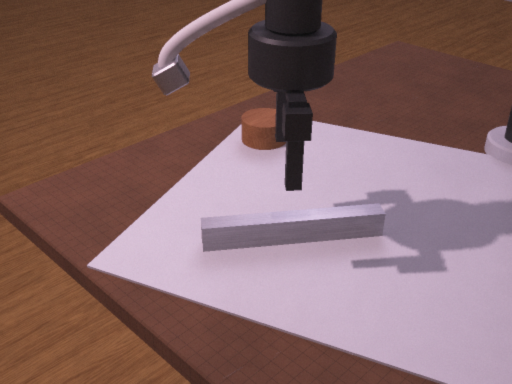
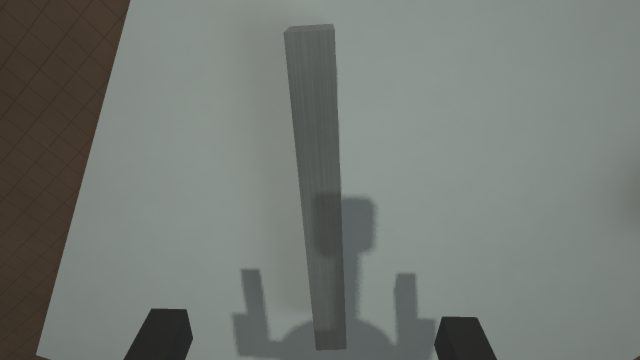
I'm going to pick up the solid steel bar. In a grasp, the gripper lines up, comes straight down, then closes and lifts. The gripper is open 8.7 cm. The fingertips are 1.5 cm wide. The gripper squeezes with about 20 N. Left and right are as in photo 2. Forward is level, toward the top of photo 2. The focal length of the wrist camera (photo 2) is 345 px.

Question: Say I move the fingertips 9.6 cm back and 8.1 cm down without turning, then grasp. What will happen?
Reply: It swings in the fingers, since they grip too far from its center of mass.

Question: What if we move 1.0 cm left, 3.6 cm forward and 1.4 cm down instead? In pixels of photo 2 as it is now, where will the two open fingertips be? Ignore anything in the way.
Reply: [156, 216] and [412, 223]

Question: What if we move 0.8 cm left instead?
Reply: [167, 322] and [414, 329]

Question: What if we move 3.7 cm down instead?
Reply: [218, 253] and [413, 259]

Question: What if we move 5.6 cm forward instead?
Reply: [154, 183] and [470, 192]
